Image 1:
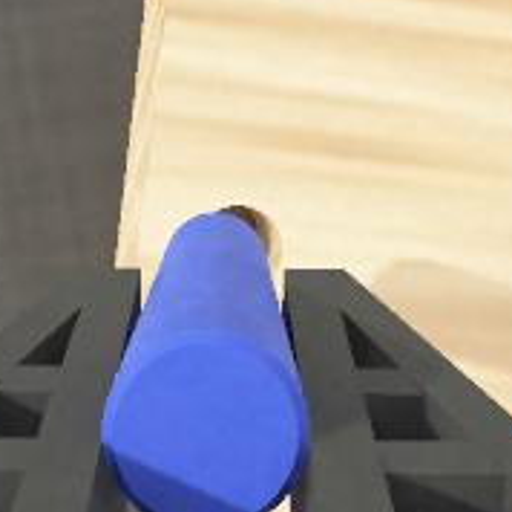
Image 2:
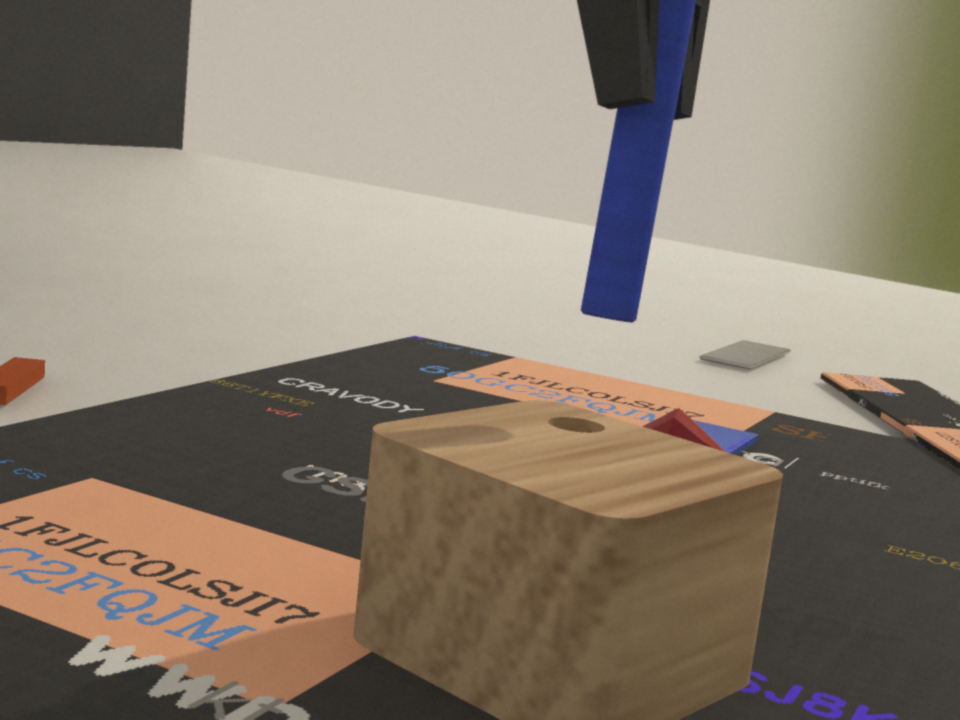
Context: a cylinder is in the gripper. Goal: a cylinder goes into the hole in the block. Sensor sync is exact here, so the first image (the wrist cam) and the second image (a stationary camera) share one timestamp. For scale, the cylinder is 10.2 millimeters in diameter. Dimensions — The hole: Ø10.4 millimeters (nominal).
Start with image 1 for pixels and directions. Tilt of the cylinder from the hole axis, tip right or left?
Right
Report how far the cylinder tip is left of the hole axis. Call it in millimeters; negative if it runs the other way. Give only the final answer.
5.0
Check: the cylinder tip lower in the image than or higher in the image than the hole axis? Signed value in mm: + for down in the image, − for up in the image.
-0.7
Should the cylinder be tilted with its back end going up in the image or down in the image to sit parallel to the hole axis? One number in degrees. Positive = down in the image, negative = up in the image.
-1
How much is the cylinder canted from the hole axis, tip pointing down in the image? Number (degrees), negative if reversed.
-1
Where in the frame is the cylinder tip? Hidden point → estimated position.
(215, 262)
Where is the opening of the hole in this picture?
(237, 250)
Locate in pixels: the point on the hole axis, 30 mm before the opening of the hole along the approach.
(284, 281)
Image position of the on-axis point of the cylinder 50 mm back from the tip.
(210, 359)
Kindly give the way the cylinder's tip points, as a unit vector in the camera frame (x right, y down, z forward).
[-0.01, -0.07, 1.00]
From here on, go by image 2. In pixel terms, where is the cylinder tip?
(607, 318)
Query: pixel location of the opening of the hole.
(576, 424)
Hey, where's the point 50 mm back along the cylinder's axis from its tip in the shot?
(659, 39)
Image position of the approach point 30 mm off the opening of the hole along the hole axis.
(597, 259)
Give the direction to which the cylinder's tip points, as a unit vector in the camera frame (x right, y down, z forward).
[-0.17, 0.98, 0.09]
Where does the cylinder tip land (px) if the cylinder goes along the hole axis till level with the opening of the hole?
(594, 421)
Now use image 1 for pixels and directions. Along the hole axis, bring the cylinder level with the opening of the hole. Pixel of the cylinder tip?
(193, 245)
